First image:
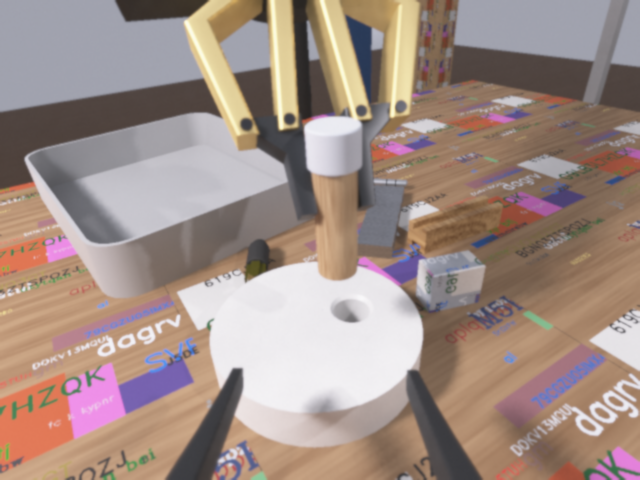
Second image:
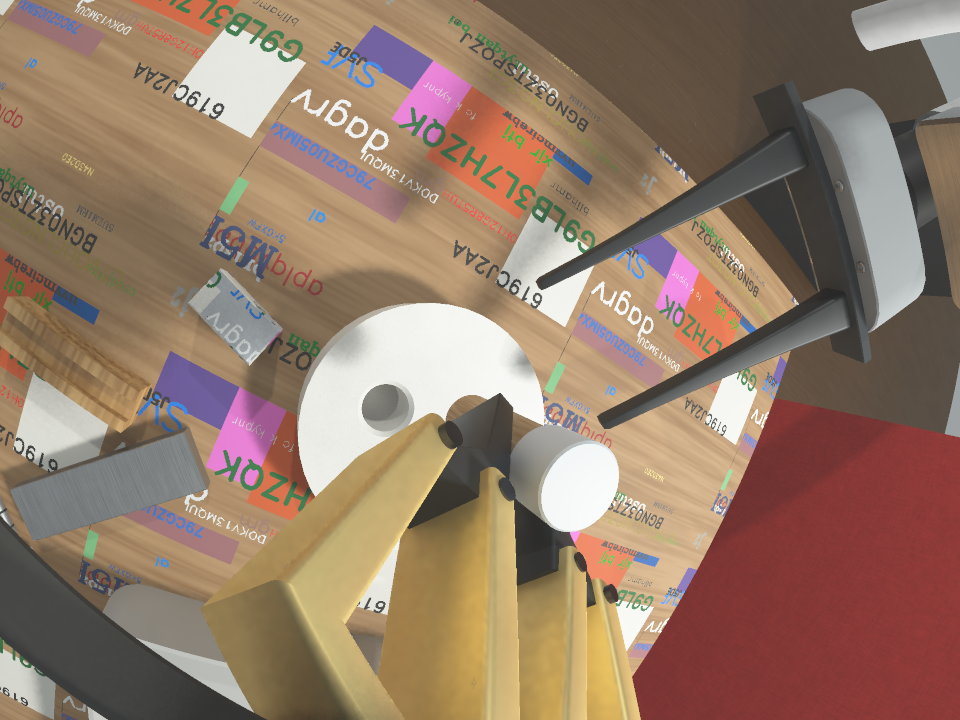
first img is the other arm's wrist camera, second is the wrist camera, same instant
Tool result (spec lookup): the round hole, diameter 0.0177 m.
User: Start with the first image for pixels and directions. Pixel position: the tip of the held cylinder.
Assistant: (337, 268)
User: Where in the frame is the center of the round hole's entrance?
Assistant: (351, 307)
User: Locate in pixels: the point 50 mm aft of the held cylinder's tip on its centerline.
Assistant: (334, 151)
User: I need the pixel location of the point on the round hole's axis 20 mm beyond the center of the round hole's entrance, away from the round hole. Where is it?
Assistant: (351, 274)
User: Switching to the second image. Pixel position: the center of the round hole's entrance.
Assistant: (386, 408)
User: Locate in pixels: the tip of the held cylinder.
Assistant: (470, 421)
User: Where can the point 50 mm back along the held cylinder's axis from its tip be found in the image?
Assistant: (557, 474)
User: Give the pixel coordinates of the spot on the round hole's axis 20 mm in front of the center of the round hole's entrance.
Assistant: (398, 421)
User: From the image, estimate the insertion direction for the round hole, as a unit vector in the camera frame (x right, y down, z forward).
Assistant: [-0.38, -0.11, 0.92]
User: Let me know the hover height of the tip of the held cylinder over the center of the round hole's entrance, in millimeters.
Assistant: 36.2 mm
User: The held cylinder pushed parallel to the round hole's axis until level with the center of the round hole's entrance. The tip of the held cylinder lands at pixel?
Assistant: (435, 398)
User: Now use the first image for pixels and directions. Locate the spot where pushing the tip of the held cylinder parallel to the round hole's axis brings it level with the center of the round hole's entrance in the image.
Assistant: (339, 334)
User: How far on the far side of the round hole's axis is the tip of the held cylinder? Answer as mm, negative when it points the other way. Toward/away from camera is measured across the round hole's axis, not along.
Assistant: -17.6
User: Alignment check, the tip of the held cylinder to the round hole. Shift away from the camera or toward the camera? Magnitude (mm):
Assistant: Away, 17.6 mm
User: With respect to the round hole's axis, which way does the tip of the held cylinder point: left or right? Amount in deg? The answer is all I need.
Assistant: 0.0 degrees
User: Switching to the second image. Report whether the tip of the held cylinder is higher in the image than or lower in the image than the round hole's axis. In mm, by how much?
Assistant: Higher, 2.4 mm
